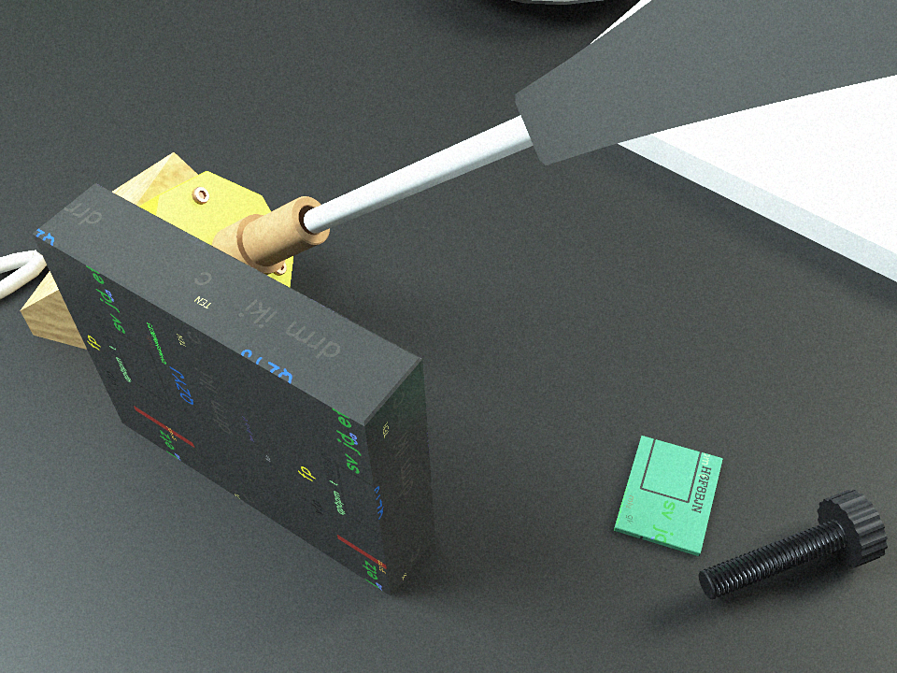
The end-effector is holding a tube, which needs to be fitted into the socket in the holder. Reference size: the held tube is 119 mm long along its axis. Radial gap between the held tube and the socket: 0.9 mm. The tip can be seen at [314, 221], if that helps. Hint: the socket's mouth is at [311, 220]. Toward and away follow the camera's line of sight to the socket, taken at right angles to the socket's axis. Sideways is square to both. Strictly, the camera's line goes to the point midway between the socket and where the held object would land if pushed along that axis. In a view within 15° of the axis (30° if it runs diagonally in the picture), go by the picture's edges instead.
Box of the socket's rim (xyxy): [299, 205, 323, 234]
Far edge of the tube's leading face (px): [324, 216]
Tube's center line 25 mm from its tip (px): [360, 201]
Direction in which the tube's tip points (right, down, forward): [-0.59, 0.12, 0.80]
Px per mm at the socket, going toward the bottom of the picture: 3.6
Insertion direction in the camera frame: [-0.71, 0.23, 0.67]
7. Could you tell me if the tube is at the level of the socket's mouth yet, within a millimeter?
Yes
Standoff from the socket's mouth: 1 mm
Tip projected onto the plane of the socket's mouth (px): [312, 222]
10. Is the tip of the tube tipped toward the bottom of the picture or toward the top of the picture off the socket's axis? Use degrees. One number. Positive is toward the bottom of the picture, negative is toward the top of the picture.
-1
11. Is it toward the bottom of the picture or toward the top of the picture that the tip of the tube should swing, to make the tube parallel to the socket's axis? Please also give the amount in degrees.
1° down
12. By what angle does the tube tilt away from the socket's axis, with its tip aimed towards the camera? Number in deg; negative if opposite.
-12
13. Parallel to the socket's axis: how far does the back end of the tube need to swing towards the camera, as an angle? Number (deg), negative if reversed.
-12
